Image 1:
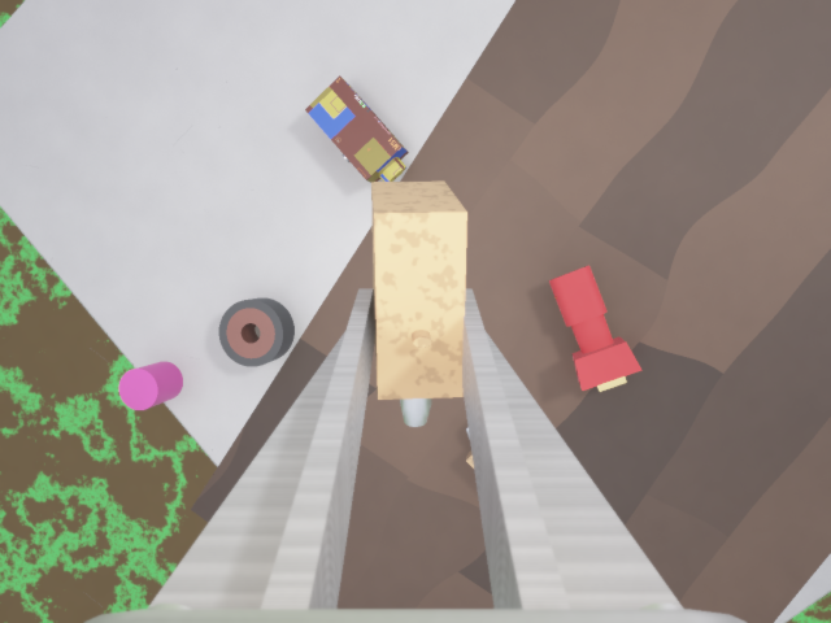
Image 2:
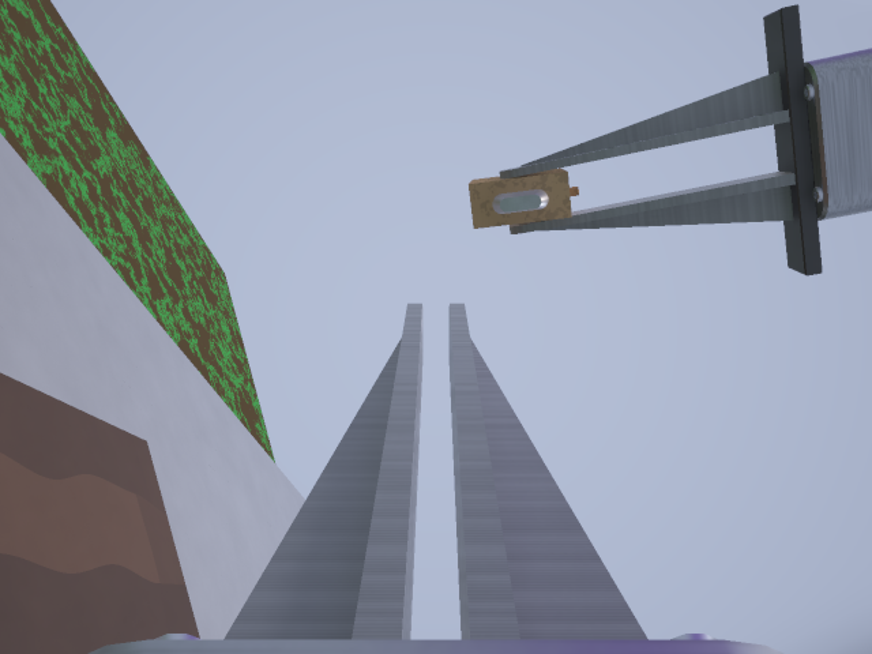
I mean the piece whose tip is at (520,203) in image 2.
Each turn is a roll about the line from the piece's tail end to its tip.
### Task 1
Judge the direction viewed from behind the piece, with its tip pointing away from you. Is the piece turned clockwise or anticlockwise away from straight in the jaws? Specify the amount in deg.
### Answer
4° anticlockwise
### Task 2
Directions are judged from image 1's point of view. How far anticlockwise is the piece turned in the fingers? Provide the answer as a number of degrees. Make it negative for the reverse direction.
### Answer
4
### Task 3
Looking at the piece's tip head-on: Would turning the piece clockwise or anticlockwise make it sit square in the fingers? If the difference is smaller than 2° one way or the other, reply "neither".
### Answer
anticlockwise
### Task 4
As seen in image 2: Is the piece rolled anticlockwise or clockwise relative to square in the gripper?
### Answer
clockwise
